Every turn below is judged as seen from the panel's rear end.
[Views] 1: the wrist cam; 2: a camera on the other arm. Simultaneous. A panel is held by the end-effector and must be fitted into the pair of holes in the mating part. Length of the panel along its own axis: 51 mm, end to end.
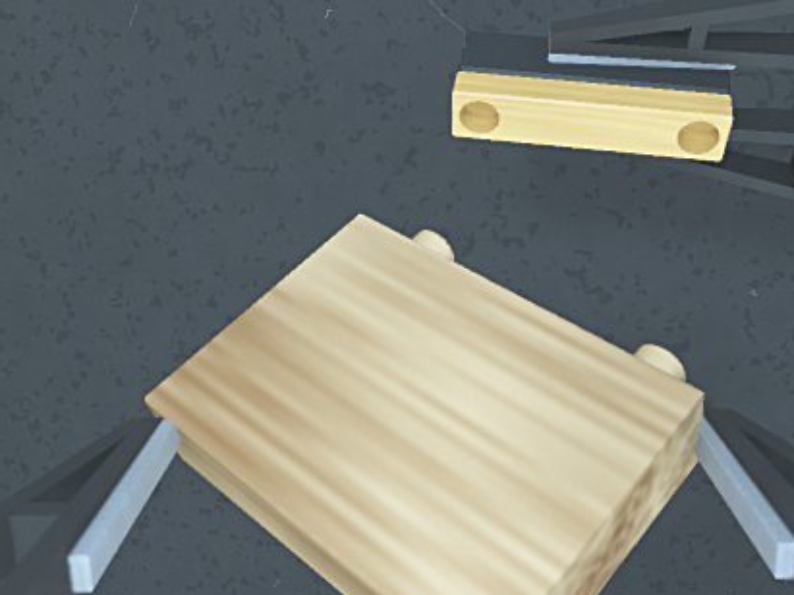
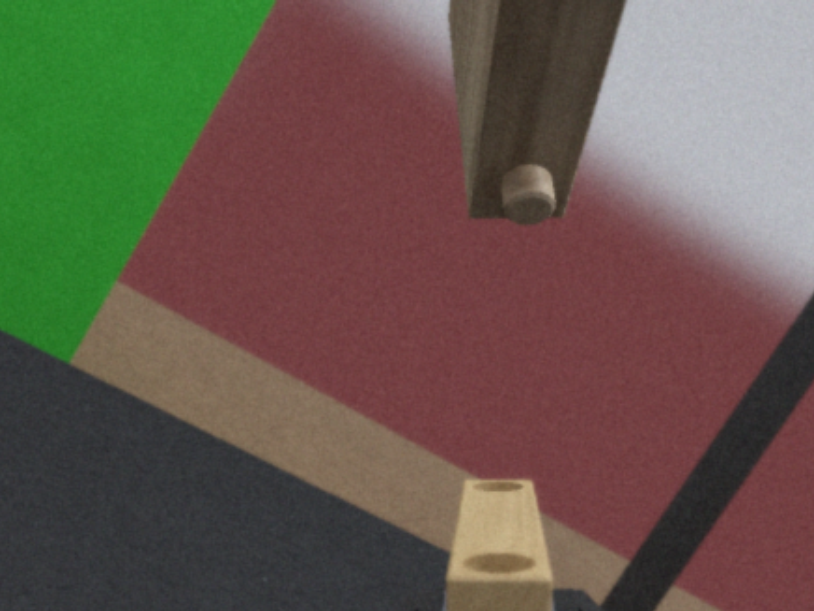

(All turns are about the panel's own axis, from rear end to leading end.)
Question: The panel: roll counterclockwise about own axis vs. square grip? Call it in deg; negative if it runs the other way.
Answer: 12

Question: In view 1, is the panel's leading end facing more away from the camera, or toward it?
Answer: away

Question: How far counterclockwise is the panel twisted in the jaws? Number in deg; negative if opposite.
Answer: 12
